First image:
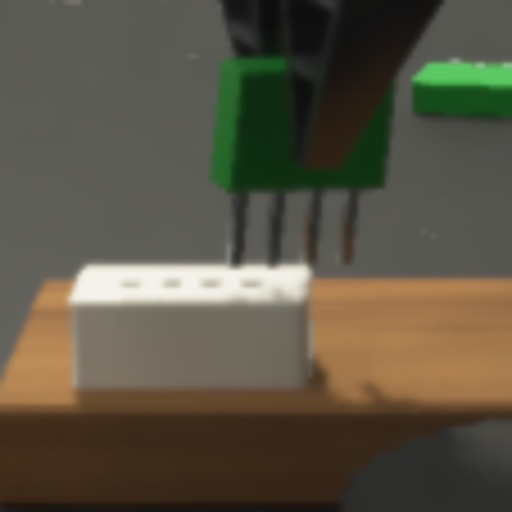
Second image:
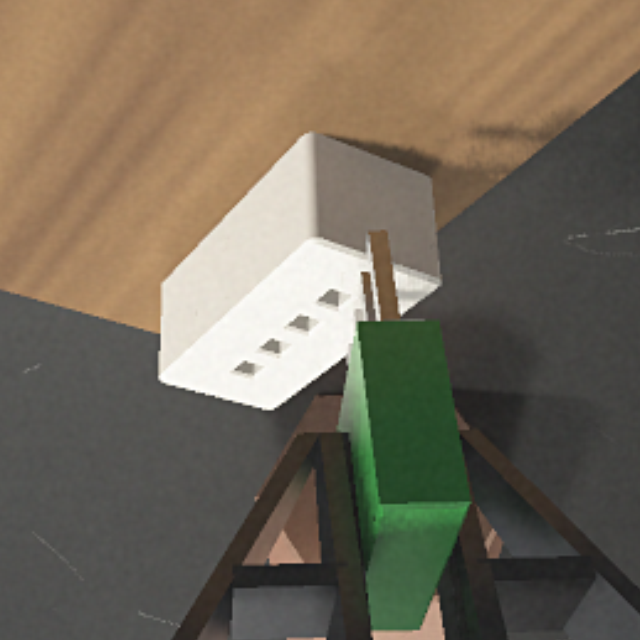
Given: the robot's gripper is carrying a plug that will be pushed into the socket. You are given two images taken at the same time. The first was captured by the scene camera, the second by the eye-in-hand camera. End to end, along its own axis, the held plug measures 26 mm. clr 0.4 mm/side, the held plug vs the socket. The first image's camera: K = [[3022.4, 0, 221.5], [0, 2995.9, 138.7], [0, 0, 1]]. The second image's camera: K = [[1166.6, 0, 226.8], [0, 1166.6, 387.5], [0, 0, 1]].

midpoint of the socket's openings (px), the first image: [191, 283]
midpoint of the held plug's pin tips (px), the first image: [288, 266]
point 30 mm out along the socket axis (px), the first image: [183, 52]
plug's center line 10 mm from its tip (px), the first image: [296, 189]
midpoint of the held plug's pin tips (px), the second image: [365, 296]
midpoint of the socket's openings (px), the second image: [290, 337]
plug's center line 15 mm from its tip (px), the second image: [385, 445]
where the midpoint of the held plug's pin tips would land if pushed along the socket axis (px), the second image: [364, 275]
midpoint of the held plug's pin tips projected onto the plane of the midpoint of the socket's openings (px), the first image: [289, 282]
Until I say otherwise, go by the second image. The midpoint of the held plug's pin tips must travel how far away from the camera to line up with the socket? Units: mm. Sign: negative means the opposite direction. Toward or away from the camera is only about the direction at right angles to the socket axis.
10.2
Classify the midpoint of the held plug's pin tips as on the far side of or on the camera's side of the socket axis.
camera's side
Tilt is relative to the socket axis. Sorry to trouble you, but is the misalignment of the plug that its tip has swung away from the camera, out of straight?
Yes
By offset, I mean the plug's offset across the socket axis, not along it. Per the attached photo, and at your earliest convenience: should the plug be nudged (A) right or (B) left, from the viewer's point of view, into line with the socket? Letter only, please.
B
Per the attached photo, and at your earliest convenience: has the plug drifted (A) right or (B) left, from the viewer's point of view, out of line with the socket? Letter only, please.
A
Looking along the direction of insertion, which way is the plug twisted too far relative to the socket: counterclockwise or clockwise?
counterclockwise
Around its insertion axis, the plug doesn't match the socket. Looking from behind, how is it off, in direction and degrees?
Counter-clockwise by 28°
